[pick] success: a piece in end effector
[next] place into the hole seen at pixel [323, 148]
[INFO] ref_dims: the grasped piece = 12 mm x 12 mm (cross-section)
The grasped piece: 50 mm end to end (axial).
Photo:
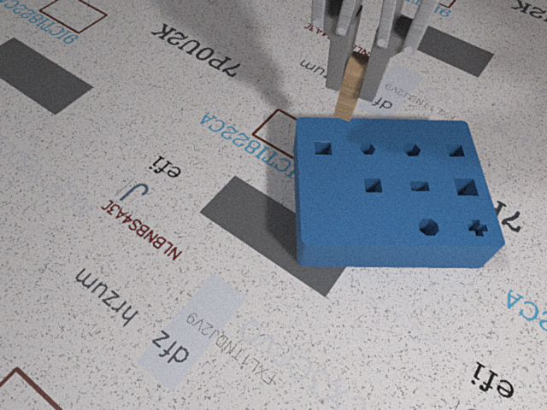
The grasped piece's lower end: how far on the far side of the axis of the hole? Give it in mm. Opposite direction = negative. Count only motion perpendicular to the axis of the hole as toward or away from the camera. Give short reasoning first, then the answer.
Tip at (344, 112), hole at (323, 148)
Gap along the axis ≈ 28.2 mm
Pushed straight in, it lands at (337, 138)
Its miss has a component of 11.9 px away from the camera
Scale that way ≈ 1.01 px/mm
Offset = 11.9 / 1.01 = 11.8 mm
=> 11.8

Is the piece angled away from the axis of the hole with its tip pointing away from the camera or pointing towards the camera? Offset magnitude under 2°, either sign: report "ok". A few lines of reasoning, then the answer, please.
If it were straight, the piece would be seen about 45° from end-on
It's seen about 40° from end-on
Its rear end leans 45 - 40 = 5° towards the camera, so its tip points away from the camera
=> Away

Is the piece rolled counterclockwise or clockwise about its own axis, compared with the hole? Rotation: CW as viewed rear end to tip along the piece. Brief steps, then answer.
Across its tip, its midline runs from (336, 109) to (351, 115)
Matched to the hole, that would run from (335, 112) to (352, 112)
So it's rolled about 23° clockwise
=> Clockwise

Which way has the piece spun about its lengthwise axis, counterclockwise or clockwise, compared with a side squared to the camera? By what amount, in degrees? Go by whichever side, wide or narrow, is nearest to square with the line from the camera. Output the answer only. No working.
Clockwise, 6°

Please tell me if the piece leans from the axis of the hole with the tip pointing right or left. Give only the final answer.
Left

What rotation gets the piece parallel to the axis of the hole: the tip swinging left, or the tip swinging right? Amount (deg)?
Right, 2°

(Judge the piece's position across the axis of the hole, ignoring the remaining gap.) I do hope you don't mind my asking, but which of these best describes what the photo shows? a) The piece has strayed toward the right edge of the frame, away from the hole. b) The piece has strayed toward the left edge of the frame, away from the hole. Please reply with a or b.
a
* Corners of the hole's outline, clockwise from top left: (314, 141), (330, 141), (331, 154), (315, 154)
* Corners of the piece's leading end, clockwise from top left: (338, 103), (354, 109), (349, 121), (333, 115)
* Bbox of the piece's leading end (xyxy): [333, 103, 354, 121]
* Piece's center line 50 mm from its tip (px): (359, 60)
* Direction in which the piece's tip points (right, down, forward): [-0.05, 0.46, 0.89]
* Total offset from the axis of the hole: 15.1 mm
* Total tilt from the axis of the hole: 5°
